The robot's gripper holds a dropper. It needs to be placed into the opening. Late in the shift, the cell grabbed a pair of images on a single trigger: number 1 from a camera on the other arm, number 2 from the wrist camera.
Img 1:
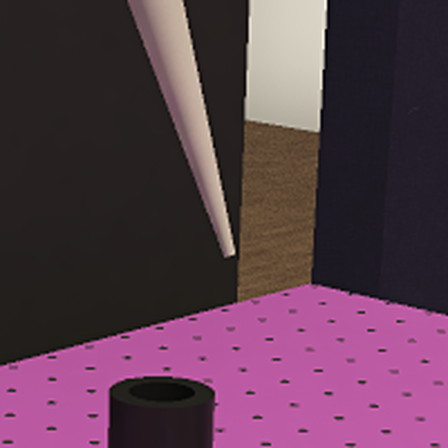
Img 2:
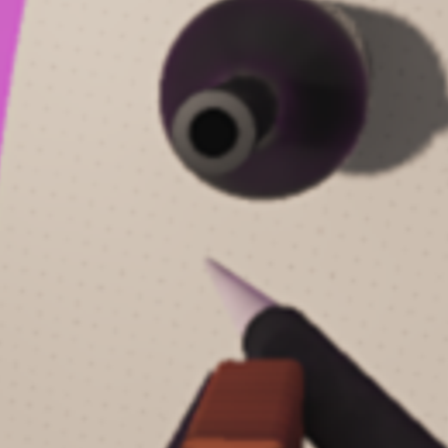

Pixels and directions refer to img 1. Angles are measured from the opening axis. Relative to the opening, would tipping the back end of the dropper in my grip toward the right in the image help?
Yes
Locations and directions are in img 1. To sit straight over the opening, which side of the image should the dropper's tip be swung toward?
Left
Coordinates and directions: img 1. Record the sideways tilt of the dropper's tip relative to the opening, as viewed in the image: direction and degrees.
Right, 19°
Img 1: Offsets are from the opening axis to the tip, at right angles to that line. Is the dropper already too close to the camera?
No
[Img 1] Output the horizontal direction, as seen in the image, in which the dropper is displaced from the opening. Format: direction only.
right
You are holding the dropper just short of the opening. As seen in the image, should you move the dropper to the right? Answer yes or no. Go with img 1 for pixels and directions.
No
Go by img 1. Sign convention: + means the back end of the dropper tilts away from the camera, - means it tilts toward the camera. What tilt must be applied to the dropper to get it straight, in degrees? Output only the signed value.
-12
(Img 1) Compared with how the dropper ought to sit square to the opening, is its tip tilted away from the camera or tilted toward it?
Toward it
